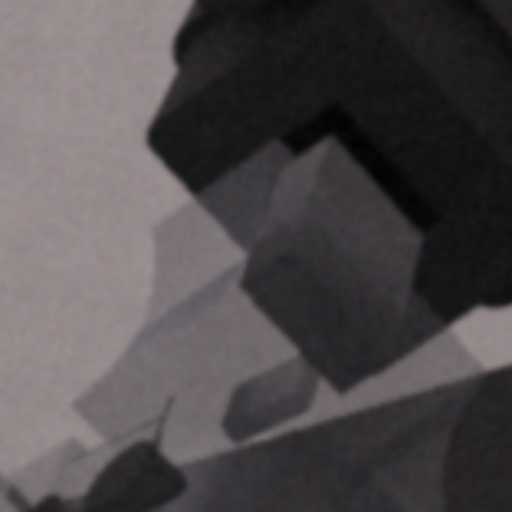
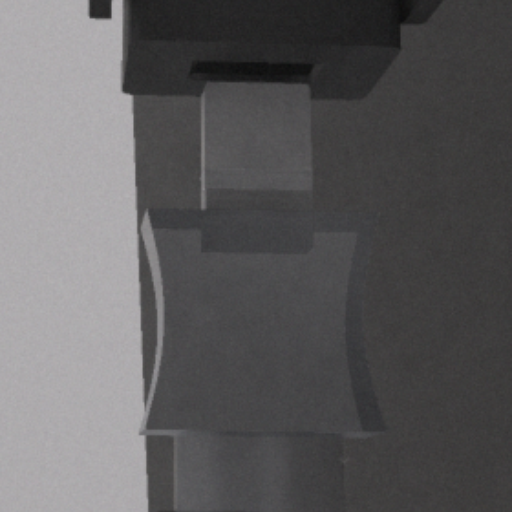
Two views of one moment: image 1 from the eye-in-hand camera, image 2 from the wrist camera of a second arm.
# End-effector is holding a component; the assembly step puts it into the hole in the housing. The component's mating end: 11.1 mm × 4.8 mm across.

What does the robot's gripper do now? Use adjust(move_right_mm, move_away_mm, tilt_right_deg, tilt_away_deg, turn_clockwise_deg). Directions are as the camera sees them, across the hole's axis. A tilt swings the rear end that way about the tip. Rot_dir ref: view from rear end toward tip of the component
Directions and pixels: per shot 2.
adjust(0.0, 0.0, 0, 0, 0)
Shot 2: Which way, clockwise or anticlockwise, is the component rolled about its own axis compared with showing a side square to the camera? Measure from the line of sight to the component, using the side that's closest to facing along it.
clockwise
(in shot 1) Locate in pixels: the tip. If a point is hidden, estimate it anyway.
[353, 201]
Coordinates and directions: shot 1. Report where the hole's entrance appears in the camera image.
[357, 189]
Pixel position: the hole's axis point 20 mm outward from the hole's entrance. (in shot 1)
[313, 331]
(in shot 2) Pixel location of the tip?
[254, 88]
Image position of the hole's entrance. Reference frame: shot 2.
[254, 72]
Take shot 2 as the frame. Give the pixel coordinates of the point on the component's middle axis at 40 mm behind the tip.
[259, 478]
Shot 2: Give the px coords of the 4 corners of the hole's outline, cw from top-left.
[198, 62], [318, 65], [308, 81], [193, 78]
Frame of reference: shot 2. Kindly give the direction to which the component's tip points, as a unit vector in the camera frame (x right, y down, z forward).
[0.01, -0.95, 0.30]
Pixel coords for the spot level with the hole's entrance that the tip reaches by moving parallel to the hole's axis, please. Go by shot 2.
[254, 72]
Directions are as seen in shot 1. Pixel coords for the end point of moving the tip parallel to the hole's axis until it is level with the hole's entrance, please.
[357, 189]
